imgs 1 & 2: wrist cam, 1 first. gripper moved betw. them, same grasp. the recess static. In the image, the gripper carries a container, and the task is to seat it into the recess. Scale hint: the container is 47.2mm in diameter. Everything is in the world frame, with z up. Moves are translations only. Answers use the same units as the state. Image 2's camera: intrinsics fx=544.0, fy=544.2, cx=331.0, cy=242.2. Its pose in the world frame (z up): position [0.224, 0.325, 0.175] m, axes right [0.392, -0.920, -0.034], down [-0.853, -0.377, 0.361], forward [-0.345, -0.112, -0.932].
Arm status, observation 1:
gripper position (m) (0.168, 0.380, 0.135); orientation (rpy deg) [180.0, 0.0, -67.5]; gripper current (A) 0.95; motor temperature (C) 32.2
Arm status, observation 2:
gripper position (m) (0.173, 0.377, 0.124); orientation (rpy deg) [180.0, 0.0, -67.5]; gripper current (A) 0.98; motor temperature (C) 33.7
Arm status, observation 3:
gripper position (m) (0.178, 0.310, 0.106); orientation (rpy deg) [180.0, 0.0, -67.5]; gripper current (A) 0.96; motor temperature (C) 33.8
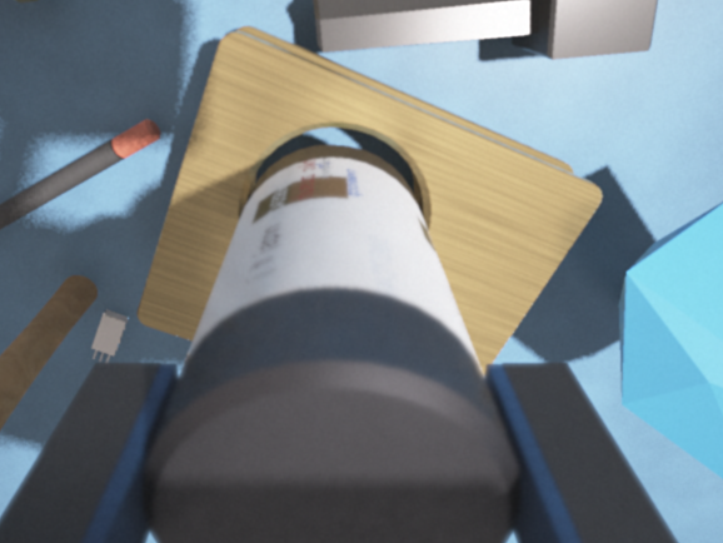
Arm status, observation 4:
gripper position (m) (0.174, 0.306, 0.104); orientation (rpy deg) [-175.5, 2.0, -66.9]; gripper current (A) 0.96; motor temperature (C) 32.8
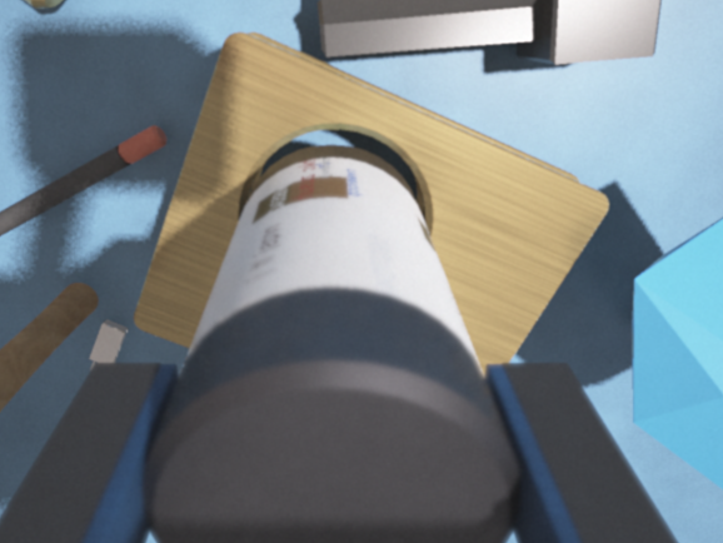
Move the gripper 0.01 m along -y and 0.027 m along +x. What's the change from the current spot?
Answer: (0.027, -0.010, 0.000)
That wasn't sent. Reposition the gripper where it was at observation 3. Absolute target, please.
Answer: (0.178, 0.310, 0.106)
